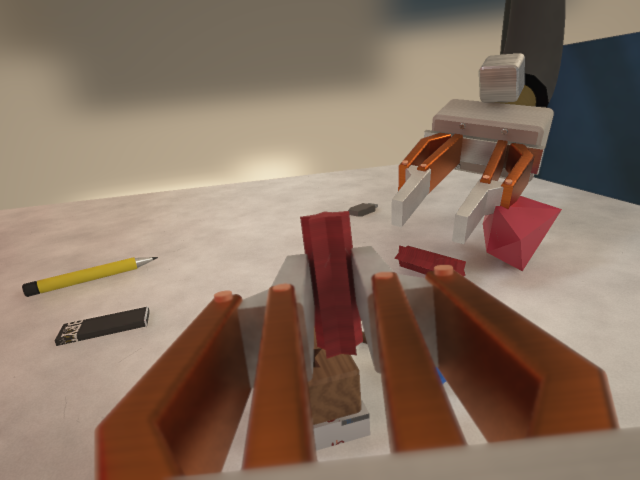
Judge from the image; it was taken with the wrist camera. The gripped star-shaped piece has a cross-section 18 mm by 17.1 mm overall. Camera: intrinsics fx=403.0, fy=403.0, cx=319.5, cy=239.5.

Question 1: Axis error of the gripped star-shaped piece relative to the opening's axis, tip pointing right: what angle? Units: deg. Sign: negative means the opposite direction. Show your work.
Tip at [340, 347]
50 mm back along its center line: [325, 219]
If it were straight, that would be at [331, 223]
The difference has a component of 4.5 px left
At about 2.86 px/mm, that's 4.5 / 2.86 = 1.6 mm
Its upper end leans asin(1.6 / 50) = 2° that way, so its tip points right
Answer: 2
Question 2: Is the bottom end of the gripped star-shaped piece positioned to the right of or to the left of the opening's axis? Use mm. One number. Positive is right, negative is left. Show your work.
Tip at [340, 347], opening at [300, 358]
Gap along the axis ≈ 11.5 mm
Pushed straight in, it lands at [342, 372]
Its miss has a component of 40.5 px right
Scale that way ≈ 2.47 px/mm
Offset = 40.5 / 2.47 = 16.4 mm
Answer: 16.4
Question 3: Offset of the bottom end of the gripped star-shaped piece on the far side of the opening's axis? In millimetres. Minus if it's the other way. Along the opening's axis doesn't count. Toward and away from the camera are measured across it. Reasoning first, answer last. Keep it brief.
Tip at [340, 347], opening at [300, 358]
Gap along the axis ≈ 11.5 mm
Pushed straight in, it lands at [342, 372]
Its miss has a component of 18.3 px to the near side
Scale that way ≈ 1.55 px/mm
Offset = 18.3 / 1.55 = 11.8 mm
Answer: -11.8
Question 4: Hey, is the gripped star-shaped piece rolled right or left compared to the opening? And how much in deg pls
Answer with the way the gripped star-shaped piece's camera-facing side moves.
14° left
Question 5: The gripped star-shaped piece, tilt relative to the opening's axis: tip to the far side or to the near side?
Near side
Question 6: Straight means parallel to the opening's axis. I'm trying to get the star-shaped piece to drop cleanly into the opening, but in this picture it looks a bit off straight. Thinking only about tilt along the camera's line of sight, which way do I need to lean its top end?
Toward the camera
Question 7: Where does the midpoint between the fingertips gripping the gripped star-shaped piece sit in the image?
[332, 278]
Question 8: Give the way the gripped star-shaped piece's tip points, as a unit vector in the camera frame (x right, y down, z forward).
[0.12, 0.97, 0.20]
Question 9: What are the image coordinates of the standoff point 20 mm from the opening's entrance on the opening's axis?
[295, 316]
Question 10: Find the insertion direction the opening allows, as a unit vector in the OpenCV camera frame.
[0.08, 0.94, 0.34]
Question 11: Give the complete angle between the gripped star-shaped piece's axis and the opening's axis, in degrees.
9
